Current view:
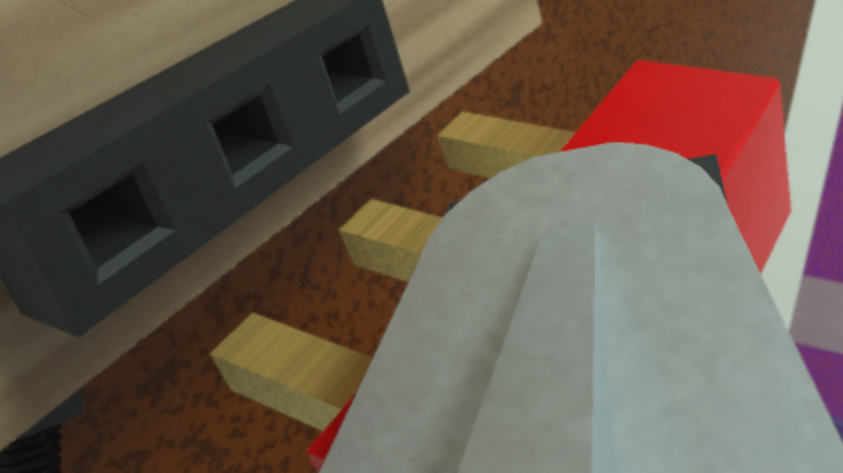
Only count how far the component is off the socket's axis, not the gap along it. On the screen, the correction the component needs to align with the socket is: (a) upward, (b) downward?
(a) upward
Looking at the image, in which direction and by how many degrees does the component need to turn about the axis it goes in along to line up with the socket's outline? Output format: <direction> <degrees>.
clockwise 5
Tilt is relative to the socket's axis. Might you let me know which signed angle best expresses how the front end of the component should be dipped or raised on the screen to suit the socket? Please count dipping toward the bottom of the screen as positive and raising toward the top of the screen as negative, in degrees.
+2°
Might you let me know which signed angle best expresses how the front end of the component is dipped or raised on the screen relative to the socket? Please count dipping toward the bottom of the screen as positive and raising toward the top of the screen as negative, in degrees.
-2°
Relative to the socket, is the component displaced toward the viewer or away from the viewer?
Away from the viewer
